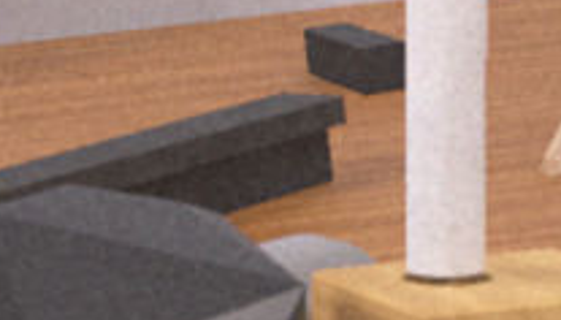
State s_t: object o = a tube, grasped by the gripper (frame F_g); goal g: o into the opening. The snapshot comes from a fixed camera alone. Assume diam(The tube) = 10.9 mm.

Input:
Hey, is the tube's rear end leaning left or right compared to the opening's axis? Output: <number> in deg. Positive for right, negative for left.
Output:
0

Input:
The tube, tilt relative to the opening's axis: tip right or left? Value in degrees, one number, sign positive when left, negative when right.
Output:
0

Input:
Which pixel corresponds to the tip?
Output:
[445, 268]

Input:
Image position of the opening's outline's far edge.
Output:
[447, 268]

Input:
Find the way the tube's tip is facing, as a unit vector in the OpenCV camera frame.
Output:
[0.00, 0.98, 0.17]

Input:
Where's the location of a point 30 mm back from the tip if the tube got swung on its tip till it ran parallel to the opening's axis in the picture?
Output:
[446, 52]

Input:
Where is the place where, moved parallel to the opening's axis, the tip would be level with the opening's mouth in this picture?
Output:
[445, 277]
